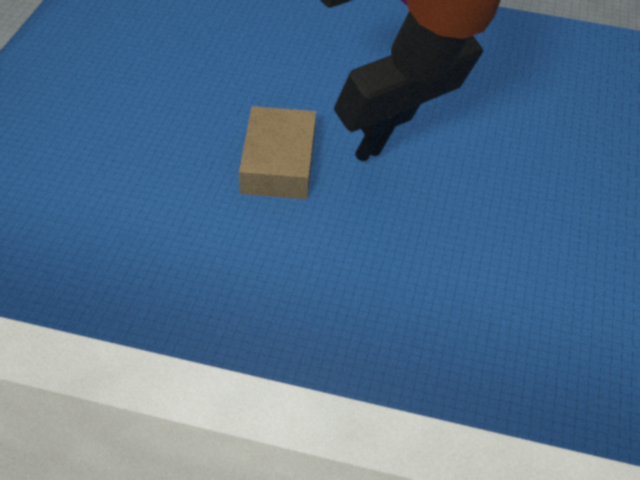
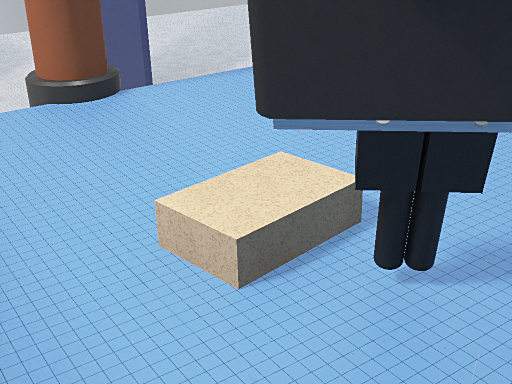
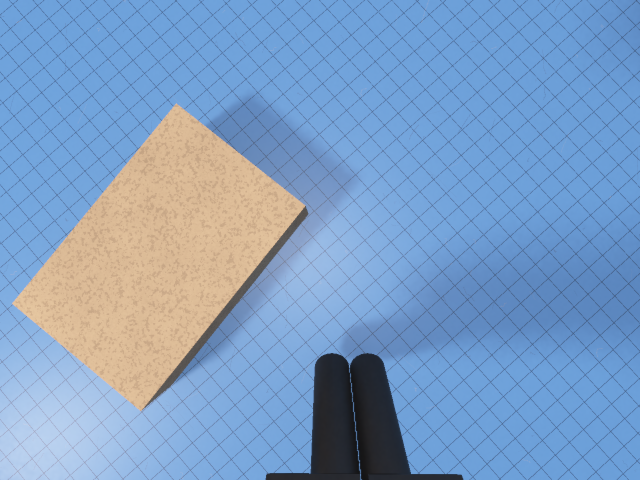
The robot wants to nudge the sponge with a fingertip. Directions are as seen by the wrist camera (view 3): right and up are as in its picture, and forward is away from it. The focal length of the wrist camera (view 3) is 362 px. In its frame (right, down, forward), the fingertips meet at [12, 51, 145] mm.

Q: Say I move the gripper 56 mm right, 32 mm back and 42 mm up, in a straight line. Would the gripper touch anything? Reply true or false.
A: false

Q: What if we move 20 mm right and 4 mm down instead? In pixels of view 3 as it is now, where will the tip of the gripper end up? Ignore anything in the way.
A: [399, 377]

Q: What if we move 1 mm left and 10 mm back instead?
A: [349, 376]
